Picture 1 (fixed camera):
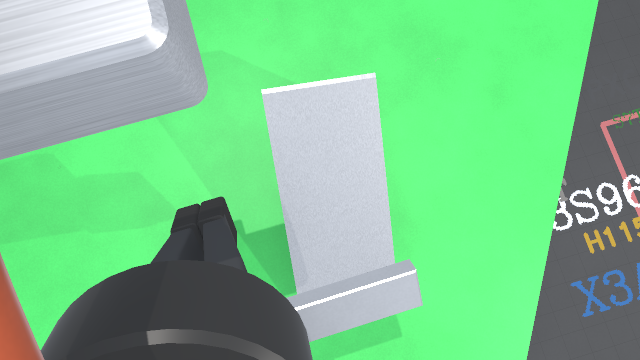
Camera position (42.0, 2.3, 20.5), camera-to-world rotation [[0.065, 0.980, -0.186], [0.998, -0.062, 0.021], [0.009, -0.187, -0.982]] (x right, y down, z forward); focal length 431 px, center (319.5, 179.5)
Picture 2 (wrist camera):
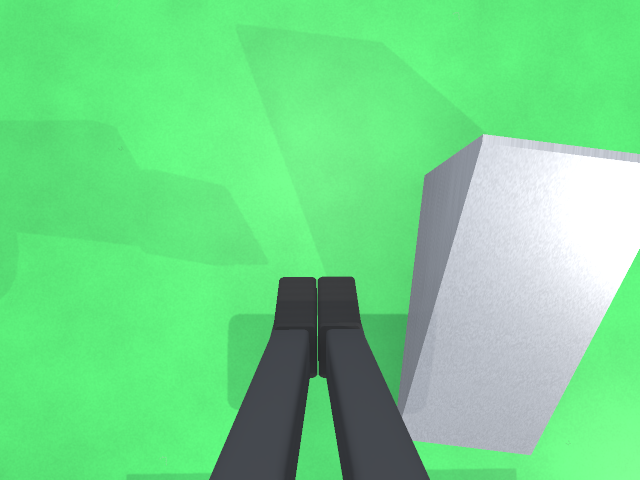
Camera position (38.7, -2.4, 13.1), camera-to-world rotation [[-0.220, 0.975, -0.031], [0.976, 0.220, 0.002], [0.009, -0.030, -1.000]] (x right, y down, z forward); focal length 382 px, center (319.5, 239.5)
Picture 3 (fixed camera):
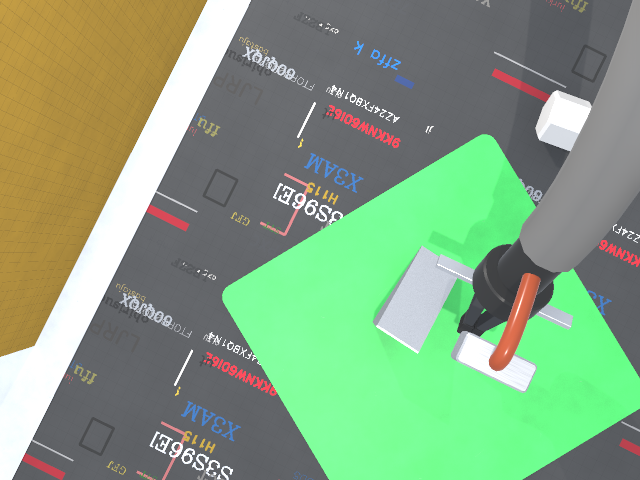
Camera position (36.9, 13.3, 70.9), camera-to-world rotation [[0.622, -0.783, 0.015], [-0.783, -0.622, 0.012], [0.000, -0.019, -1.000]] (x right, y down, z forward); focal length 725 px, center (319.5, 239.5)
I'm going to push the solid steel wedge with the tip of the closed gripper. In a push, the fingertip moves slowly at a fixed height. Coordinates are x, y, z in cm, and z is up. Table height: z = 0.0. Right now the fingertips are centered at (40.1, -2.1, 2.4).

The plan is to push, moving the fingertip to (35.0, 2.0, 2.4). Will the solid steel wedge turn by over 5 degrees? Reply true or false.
true

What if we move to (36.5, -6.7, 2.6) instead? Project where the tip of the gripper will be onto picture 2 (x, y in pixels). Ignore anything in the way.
(180, 141)

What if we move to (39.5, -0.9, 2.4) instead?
(362, 292)
